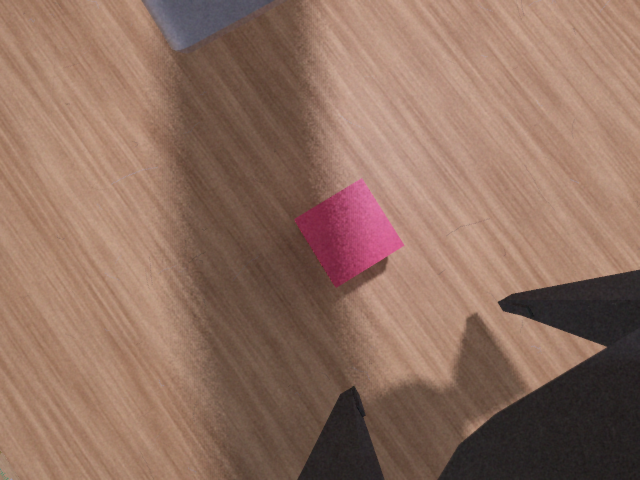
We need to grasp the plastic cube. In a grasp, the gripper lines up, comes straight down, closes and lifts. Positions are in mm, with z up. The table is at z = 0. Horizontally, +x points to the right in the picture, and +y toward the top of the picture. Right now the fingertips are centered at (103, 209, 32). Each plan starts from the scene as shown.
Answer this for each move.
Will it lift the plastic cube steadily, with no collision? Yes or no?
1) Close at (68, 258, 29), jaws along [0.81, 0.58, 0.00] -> Yes
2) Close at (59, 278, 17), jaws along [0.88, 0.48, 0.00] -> No
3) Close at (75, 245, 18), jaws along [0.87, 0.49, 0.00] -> Yes
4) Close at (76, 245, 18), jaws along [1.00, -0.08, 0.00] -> No
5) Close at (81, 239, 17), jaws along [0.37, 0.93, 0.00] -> No
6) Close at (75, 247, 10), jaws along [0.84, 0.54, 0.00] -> Yes
